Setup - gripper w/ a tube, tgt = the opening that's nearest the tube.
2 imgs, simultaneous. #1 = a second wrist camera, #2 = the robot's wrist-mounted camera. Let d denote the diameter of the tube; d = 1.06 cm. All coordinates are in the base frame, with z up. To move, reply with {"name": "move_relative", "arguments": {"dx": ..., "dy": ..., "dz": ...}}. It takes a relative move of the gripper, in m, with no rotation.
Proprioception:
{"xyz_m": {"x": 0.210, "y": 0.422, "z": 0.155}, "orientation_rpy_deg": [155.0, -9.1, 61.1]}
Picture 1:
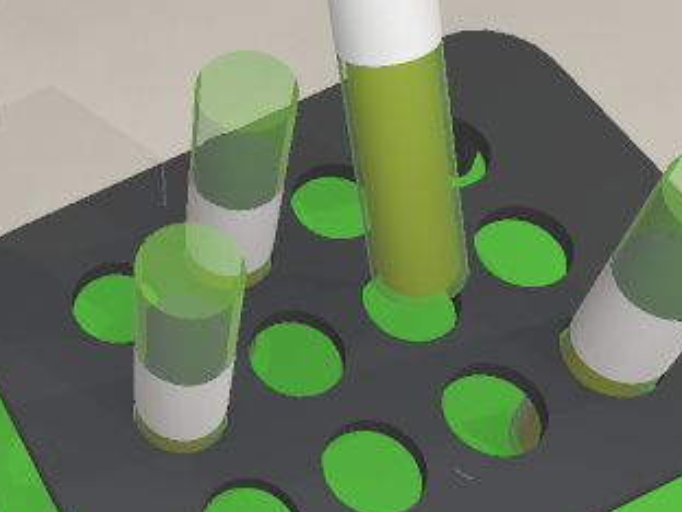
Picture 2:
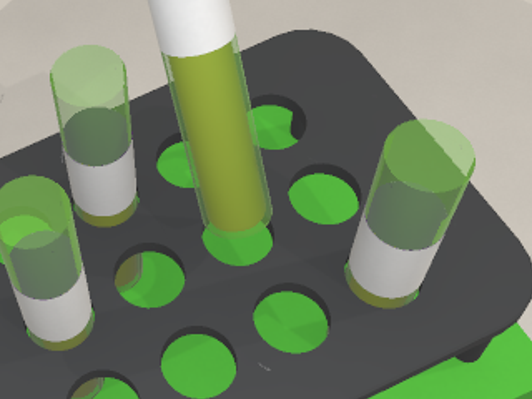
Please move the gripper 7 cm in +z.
{"name": "move_relative", "arguments": {"dx": 0.000, "dy": 0.000, "dz": 0.070}}
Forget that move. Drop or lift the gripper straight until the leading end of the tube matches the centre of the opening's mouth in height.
{"name": "move_relative", "arguments": {"dx": 0.000, "dy": 0.000, "dz": -0.006}}
